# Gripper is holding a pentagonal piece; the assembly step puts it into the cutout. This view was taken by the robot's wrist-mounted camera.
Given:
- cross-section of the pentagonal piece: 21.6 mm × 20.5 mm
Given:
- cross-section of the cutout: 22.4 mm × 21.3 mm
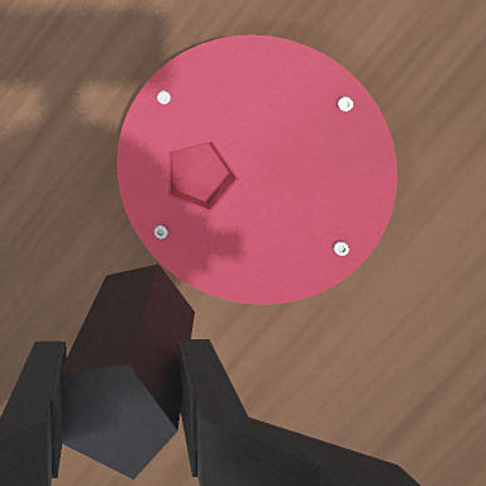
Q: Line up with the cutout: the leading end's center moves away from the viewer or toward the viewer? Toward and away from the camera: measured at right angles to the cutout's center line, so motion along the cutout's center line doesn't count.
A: toward
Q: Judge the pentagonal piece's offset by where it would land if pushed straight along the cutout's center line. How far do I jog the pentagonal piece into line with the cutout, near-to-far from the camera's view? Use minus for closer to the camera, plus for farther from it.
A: -20.3 mm
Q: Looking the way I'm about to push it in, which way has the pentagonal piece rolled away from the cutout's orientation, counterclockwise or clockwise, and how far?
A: Counterclockwise, 2.4°.
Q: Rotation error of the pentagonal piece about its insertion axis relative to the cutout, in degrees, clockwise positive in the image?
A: -2.4
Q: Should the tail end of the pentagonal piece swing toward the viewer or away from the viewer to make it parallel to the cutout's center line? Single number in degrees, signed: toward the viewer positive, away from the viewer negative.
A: 7.5
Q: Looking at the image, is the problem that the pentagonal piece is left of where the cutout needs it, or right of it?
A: It's left of it.
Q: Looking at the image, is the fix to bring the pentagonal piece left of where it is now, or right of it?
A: The fix is to bring it right.
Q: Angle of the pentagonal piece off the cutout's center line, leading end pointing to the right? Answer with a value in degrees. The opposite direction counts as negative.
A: 1.9
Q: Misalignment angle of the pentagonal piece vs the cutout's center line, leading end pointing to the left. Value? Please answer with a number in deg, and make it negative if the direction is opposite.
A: -1.9
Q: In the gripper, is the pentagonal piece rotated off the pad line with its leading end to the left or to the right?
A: right
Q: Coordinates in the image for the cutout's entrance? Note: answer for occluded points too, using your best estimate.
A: [199, 176]
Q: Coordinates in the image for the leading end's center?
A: [145, 306]
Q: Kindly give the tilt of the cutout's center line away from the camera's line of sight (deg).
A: 13.3
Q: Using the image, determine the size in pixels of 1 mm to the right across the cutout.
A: 3.1
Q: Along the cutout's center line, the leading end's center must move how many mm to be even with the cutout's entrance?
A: Hard to tell from nearly end-on: probably 39 to 57 mm. A side view would help.
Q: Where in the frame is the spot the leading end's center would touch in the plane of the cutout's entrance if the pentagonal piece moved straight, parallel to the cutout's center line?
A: [165, 229]
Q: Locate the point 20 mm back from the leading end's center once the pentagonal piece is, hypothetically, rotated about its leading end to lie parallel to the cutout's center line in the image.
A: [132, 357]
